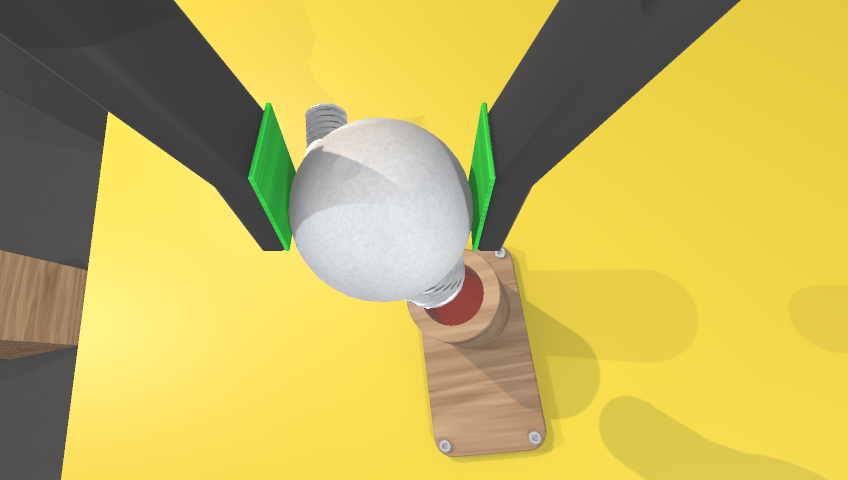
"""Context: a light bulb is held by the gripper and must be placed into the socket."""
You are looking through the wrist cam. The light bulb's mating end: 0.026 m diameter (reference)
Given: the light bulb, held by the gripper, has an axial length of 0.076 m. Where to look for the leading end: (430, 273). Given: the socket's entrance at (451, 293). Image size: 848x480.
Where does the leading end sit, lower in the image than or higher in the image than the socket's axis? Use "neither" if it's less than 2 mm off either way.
neither
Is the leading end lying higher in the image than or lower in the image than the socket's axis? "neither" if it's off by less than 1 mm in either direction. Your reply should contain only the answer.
neither
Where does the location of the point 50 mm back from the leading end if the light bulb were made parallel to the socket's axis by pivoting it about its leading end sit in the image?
(378, 230)
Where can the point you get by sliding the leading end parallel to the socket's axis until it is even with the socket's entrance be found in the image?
(451, 291)
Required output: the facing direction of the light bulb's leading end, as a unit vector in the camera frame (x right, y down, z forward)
[0.25, 0.35, 0.90]
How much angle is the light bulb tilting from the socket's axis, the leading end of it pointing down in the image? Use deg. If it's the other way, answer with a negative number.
4
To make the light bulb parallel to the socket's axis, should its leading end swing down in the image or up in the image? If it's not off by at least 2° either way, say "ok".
Up
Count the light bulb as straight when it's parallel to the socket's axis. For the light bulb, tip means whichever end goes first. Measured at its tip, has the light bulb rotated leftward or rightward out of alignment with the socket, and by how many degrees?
Leftward, 3°
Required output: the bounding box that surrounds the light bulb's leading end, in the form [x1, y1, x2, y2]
[398, 243, 463, 306]
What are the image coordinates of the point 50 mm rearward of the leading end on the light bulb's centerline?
(387, 217)
